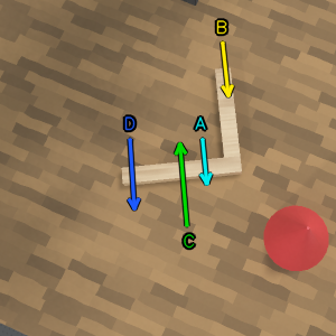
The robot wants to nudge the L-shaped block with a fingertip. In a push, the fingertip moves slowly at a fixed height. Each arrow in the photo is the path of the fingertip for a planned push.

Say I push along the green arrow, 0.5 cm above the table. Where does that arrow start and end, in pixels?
From (186, 225) to (180, 144)

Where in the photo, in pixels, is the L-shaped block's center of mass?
(202, 144)

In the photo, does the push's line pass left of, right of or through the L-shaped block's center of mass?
Left of it

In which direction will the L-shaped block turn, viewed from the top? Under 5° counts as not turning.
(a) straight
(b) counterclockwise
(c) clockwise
c
